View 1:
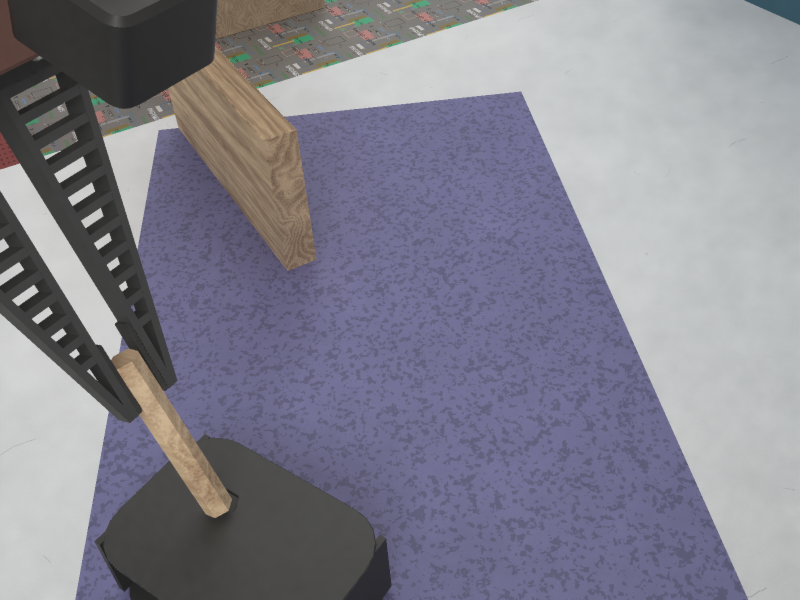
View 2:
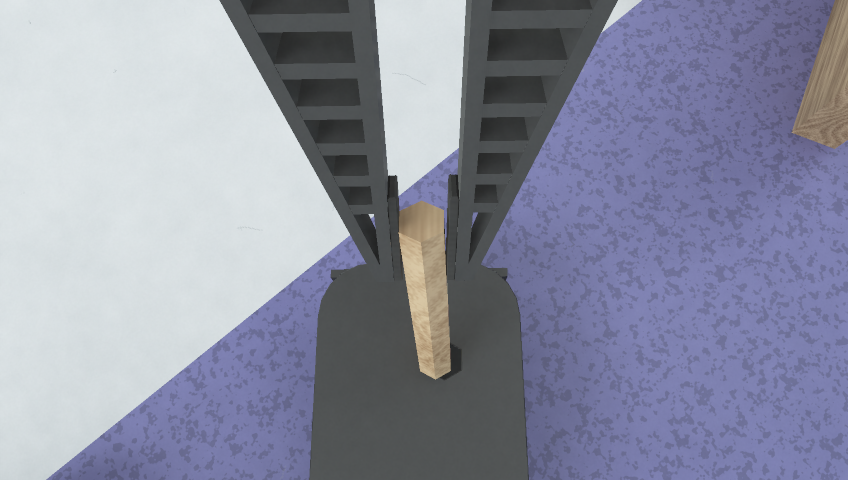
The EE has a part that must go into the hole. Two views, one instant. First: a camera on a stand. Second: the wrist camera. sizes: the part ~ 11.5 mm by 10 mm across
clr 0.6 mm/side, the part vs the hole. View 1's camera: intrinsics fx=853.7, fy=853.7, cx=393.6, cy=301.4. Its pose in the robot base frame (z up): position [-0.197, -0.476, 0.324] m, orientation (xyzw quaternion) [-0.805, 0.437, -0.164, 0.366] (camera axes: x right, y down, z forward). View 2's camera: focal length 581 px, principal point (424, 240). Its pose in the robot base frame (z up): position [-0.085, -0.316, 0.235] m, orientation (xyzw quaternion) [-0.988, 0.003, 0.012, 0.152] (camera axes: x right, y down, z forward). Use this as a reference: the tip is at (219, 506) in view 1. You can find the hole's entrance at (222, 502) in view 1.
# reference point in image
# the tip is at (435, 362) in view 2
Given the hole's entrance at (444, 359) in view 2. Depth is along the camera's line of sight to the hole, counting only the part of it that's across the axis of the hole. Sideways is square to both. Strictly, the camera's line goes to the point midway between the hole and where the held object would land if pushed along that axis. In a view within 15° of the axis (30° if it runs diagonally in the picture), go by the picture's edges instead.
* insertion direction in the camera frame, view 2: [0.02, 0.30, 0.95]
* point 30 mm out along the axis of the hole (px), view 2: (445, 348)
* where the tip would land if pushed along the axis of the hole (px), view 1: (219, 509)

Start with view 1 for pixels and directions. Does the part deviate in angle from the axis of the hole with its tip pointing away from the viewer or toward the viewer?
toward
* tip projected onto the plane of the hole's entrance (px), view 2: (435, 363)
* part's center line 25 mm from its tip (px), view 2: (432, 328)
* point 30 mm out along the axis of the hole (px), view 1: (207, 456)
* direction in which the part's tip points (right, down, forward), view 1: [0.32, 0.78, 0.53]

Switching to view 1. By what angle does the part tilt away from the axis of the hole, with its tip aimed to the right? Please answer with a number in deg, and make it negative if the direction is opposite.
10.8
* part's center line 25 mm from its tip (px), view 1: (190, 463)

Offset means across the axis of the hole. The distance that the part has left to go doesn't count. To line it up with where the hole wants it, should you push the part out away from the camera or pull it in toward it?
Push out

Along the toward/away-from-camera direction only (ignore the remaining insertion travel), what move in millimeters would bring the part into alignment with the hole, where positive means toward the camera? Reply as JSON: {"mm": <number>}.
{"mm": -2.6}
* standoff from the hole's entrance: 1.8 mm

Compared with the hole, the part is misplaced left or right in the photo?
Left

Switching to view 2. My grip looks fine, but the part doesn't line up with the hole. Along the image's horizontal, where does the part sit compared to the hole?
To the left of it.

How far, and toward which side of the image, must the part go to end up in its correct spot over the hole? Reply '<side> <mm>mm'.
right 2.9mm
